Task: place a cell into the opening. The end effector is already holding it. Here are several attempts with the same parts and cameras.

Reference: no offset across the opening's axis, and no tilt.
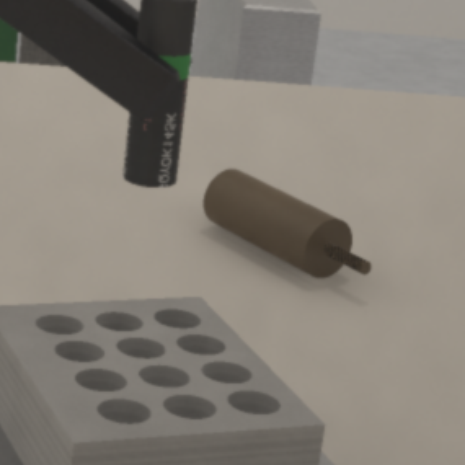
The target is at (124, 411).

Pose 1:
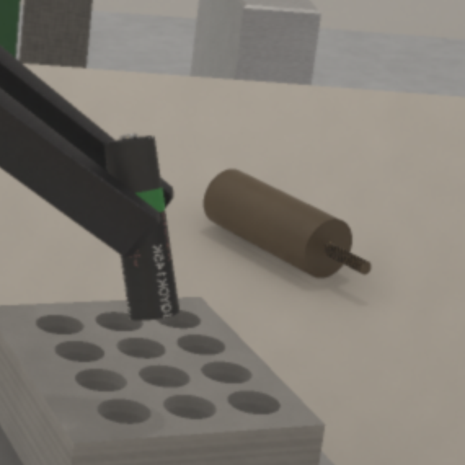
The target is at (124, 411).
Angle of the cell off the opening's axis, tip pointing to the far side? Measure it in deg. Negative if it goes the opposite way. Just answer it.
-14

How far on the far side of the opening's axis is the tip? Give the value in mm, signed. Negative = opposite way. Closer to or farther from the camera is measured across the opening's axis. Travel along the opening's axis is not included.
11.4

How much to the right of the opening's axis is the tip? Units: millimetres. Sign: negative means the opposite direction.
5.5
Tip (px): (154, 316)
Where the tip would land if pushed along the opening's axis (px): (145, 395)

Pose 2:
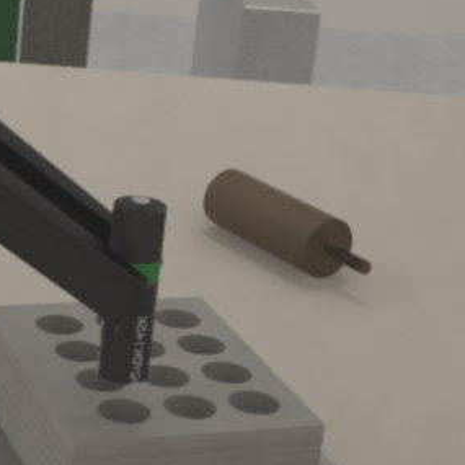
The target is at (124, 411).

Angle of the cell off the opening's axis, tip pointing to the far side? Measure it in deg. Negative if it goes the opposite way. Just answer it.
0

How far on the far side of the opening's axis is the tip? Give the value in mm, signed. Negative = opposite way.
0.3

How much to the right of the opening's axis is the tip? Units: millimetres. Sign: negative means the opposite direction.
-1.6
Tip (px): (122, 374)
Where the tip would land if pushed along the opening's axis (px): (118, 409)

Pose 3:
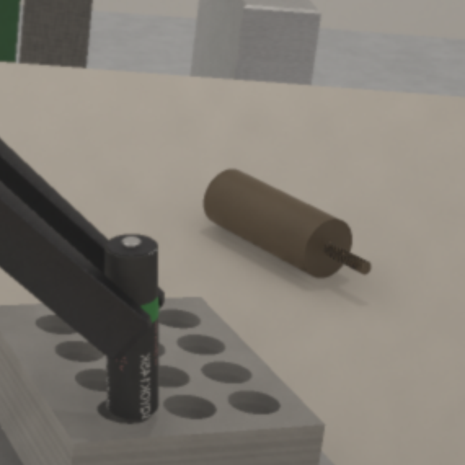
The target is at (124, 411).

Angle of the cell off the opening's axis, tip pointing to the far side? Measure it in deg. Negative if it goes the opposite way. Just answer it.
6

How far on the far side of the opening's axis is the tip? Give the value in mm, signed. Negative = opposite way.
-0.7

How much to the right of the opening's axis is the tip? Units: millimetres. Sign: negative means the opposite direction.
2.3
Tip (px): (132, 406)
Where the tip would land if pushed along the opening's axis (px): (132, 413)
